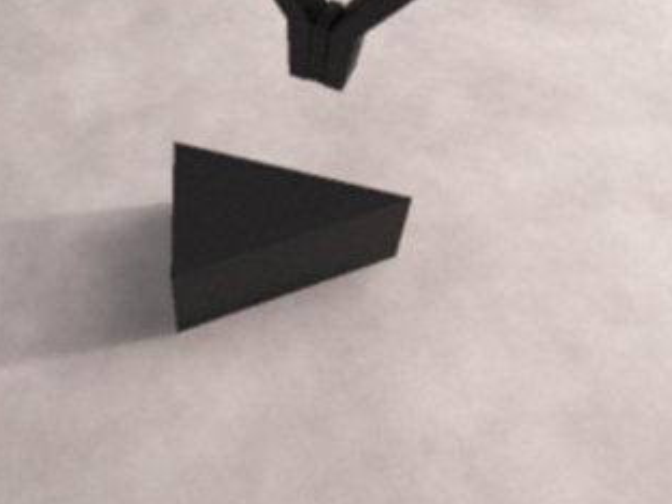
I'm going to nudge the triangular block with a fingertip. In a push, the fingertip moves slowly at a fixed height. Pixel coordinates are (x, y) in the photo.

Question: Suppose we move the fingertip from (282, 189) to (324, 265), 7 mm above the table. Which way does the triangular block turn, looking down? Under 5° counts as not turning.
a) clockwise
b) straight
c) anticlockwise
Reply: a
